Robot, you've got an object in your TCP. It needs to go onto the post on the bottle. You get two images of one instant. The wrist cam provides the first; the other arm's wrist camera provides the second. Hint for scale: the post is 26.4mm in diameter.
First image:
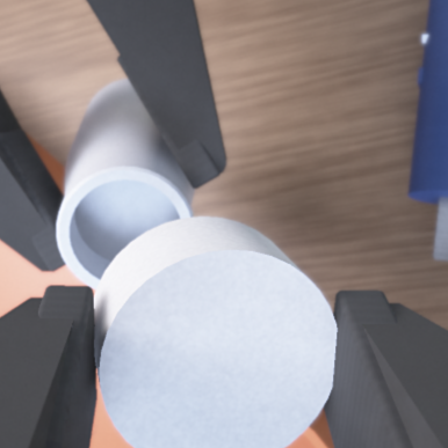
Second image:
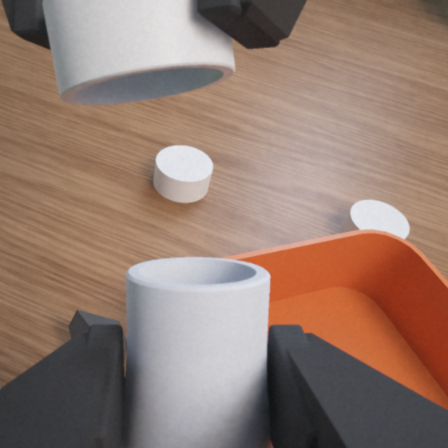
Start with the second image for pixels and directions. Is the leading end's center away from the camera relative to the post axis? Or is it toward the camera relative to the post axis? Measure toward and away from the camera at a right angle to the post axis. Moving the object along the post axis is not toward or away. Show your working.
The second image: leading end at (147, 87), post at (197, 270)
The first image: leading end at (197, 318), post at (125, 234)
Let g be the gap along the axis, d the offset away from the second image's camera, and s the offset to the right in the second image
s ≈ -9.1 mm
In the second image it looks 33.0 mm out along the axis: 0.98 g + 0.22 d + 0.01 s = 33.0
In the first image it looks 11.7 mm out along the axis: 0.35 g + 0.76 d + 0.55 s = 11.7
Solving: g = 32.2 mm, d = 7.2 mm
Answer: away
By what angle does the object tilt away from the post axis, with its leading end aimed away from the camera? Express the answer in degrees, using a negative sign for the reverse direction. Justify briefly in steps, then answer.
Leading end at (147, 87)
10 mm back along its center line: (139, 28)
If it were straight, that would be at (147, 27)
The difference has a component of 0.5 px away from the camera
At about 1.42 px/mm, that's 0.5 / 1.42 = 0.4 mm
Its tail end leans asin(0.4 / 10) = 2° that way, so its leading end points toward the camera
Answer: -2
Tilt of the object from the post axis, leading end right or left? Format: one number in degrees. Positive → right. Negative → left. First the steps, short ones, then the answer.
Leading end at (147, 87)
10 mm back along its center line: (139, 28)
If it were straight, that would be at (147, 27)
The difference has a component of 8.5 px left
At about 5.64 px/mm, that's 8.5 / 5.64 = 1.5 mm
Its tail end leans asin(1.5 / 10) = 9° that way, so its leading end points right
Answer: 9
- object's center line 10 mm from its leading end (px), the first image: (212, 348)
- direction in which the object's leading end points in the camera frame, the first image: [-0.16, -0.28, 0.95]
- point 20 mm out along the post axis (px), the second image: (199, 158)
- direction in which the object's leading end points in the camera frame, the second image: [0.15, 0.97, 0.21]
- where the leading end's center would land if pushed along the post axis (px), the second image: (149, 262)
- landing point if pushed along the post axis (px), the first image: (186, 241)
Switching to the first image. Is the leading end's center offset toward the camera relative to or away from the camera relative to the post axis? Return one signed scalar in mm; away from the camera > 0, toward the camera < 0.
1.8
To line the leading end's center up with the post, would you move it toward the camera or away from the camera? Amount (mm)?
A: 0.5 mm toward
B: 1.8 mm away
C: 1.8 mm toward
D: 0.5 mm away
C
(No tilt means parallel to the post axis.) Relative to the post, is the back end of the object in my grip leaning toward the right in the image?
Yes
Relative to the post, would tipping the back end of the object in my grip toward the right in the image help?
No
